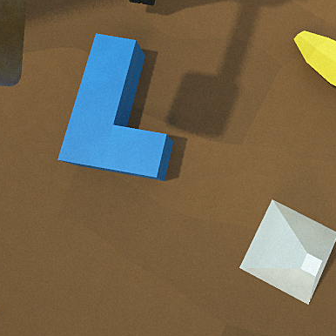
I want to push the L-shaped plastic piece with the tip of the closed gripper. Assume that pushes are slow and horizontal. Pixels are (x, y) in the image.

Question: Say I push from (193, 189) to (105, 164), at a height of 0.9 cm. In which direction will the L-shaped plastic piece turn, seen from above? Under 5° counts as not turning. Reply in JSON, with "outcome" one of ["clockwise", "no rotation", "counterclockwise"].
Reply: {"outcome": "clockwise"}

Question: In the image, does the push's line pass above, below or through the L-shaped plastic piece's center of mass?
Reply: Below it

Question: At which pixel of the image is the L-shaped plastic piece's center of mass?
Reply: (114, 117)

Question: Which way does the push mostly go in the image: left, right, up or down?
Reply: left
